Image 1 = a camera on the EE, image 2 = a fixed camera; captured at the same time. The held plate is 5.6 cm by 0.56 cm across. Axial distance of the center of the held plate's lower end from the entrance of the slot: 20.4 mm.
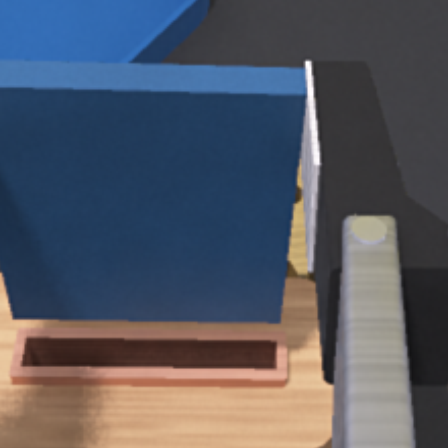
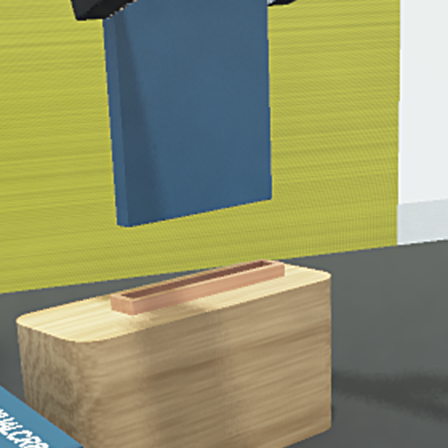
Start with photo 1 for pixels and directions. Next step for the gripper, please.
It's lined up and straight, so guide it straight in.
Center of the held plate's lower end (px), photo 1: (148, 309)
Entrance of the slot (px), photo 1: (150, 353)
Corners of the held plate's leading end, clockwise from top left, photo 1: (17, 294), (280, 298), (280, 323), (12, 319)
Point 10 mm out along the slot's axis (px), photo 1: (149, 332)
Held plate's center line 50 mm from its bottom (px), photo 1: (140, 173)
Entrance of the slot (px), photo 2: (201, 278)
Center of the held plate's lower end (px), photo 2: (198, 211)
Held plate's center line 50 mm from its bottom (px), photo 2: (189, 35)
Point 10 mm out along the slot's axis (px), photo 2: (199, 246)
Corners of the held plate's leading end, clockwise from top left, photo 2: (116, 225), (259, 197), (272, 199), (128, 227)
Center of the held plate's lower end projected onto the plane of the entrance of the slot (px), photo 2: (201, 278)
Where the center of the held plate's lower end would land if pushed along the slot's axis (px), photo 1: (151, 353)

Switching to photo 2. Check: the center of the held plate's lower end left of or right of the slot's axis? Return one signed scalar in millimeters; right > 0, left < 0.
0.0
